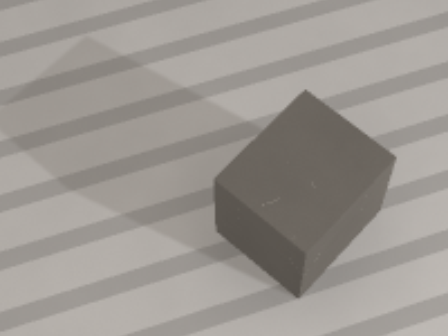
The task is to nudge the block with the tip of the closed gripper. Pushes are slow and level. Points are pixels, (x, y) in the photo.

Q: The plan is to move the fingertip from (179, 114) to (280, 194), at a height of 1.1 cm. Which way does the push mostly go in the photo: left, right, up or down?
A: right

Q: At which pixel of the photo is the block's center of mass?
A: (301, 195)

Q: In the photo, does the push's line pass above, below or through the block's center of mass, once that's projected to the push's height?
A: Through it

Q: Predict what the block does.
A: It slides along with almost no turn.
